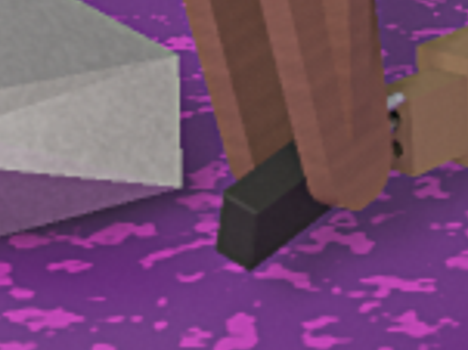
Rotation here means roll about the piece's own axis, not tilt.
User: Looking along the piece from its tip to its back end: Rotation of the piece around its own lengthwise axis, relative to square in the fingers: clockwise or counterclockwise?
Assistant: counterclockwise
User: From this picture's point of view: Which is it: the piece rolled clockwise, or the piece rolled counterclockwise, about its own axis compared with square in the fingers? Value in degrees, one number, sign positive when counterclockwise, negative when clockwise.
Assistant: -21
